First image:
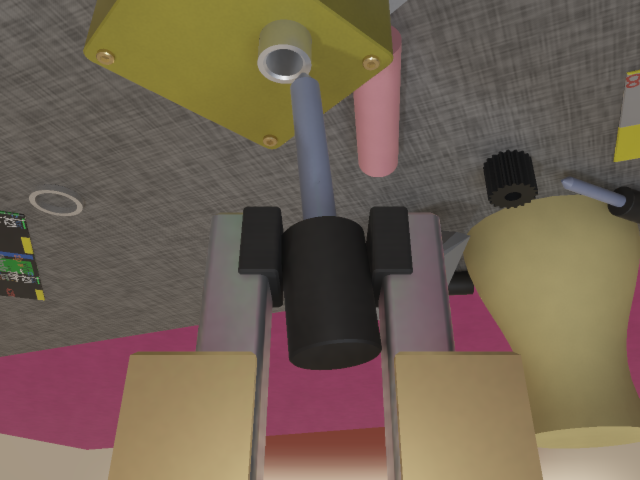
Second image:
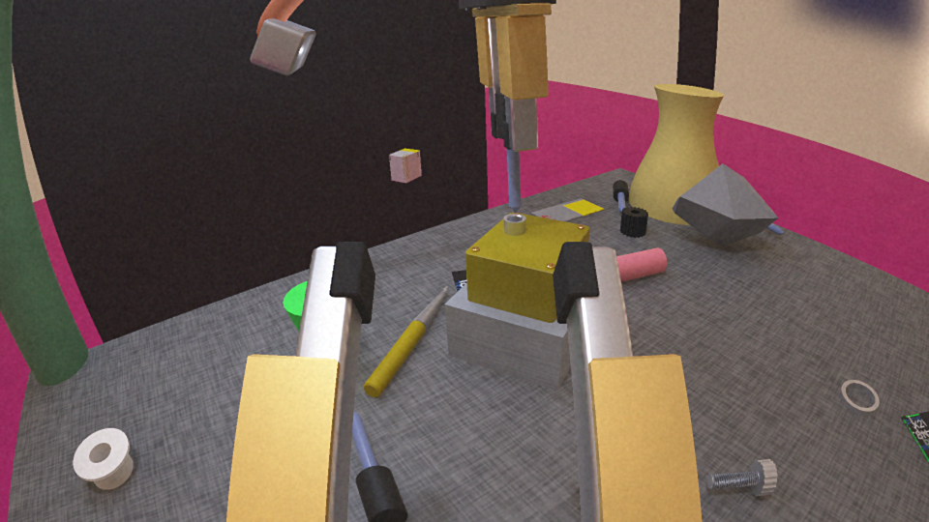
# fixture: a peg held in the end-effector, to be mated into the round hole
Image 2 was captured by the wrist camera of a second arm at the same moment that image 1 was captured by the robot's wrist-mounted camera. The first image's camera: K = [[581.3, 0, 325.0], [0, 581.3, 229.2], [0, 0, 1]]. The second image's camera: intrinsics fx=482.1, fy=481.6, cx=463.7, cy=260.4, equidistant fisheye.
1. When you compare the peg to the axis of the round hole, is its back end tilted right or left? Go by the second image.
left

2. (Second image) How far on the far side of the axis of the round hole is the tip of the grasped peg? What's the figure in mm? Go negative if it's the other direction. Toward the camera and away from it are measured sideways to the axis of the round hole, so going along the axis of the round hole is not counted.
5.3

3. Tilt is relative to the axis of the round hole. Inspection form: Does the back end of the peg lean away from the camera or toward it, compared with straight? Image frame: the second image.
The back end leans 6° away from the camera.

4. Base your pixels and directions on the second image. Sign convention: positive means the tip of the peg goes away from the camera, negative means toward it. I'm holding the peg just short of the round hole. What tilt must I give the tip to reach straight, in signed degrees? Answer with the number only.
6

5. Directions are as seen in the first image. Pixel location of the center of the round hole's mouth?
(284, 64)

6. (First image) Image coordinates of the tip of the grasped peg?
(303, 74)

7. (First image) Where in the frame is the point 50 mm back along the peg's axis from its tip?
(322, 239)

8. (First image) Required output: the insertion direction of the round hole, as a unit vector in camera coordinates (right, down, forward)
[0.00, -0.88, 0.48]

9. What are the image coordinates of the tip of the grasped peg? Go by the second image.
(515, 212)

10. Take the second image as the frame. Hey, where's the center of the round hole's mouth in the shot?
(514, 218)

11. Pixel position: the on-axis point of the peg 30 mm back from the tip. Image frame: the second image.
(513, 167)

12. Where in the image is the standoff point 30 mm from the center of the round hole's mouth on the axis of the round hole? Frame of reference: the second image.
(514, 173)

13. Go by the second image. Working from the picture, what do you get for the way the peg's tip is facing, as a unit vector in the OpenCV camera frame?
[0.07, 0.92, 0.39]

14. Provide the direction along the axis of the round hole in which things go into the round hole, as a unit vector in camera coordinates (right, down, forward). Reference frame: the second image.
[0.04, 0.87, 0.48]

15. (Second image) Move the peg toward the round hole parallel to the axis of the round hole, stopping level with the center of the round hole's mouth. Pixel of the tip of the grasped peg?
(515, 214)

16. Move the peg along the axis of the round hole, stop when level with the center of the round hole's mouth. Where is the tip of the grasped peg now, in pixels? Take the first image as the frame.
(303, 70)

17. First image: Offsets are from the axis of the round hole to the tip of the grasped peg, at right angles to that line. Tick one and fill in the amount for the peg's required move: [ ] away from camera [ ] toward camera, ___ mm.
Toward camera, 1.6 mm

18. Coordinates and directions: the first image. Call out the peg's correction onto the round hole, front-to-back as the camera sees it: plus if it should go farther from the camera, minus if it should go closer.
-1.6 mm
